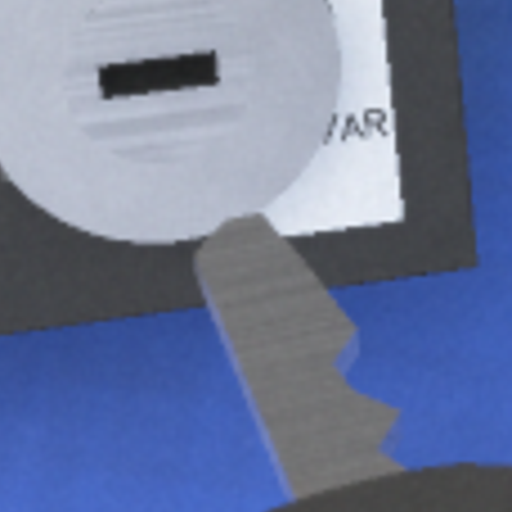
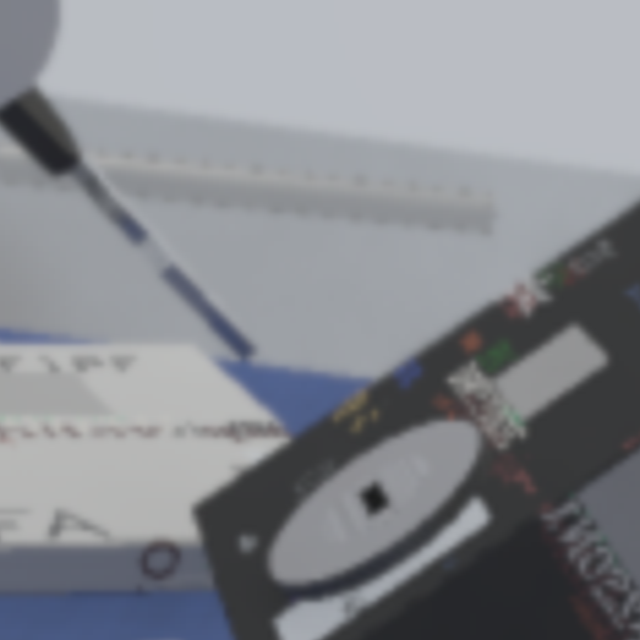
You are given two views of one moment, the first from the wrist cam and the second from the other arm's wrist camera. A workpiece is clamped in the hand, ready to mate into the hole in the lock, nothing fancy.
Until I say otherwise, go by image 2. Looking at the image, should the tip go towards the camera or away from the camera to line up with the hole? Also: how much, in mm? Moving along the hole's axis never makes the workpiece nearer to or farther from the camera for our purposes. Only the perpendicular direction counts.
Away, 4.6 mm

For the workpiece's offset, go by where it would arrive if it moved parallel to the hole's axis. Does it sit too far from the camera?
No.

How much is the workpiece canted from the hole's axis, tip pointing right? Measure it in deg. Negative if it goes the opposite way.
7

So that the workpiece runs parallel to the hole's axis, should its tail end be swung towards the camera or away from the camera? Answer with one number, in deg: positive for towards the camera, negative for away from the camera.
-9

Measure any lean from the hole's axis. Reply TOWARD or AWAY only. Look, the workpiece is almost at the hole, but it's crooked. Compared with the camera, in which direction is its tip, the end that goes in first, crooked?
AWAY

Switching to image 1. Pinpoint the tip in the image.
[244, 228]

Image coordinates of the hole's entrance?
[158, 74]

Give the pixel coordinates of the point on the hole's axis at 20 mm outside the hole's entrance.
[168, 191]

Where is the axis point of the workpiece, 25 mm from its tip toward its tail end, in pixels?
[344, 452]

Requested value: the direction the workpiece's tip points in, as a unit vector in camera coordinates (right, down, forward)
[-0.32, -0.39, 0.86]

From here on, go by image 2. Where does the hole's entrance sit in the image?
[374, 499]

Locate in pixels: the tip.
[248, 352]

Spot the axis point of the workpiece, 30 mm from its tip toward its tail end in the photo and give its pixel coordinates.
[64, 152]

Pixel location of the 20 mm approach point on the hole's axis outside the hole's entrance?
[274, 353]

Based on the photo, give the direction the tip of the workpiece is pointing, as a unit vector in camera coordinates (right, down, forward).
[0.56, 0.72, 0.41]

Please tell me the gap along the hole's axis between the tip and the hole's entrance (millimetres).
23.1 mm

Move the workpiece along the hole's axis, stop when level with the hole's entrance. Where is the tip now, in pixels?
[366, 523]

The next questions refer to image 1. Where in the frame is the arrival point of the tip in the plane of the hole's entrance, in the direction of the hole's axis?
[225, 91]
